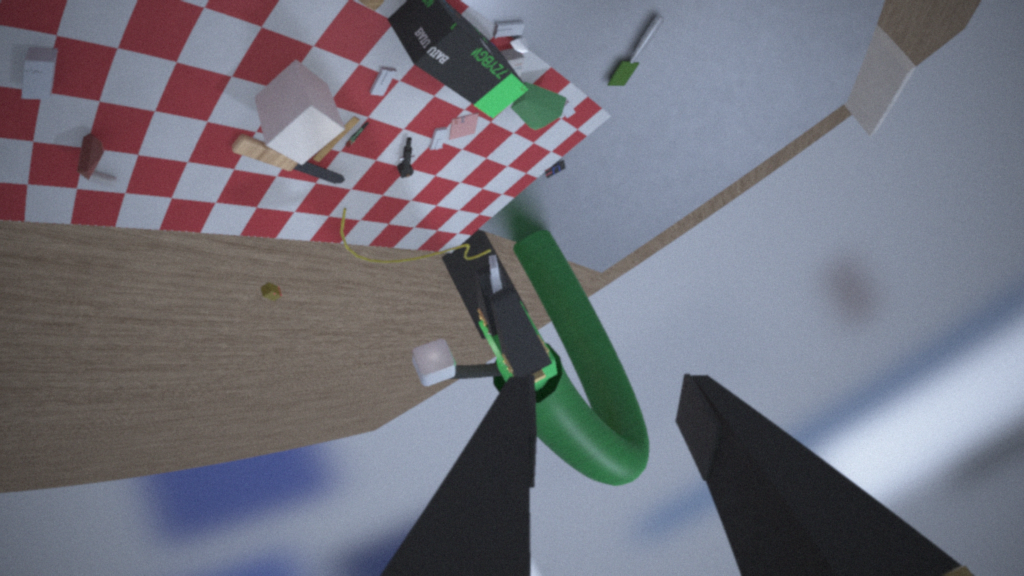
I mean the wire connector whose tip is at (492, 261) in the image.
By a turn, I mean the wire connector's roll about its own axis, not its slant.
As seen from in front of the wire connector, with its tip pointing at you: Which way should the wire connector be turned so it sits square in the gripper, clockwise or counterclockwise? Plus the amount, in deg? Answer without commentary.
20.9 degrees counterclockwise

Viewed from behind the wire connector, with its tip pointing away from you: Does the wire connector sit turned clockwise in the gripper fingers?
No

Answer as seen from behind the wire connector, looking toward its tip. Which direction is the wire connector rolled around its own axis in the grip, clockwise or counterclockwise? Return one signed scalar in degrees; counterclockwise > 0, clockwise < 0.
20.9
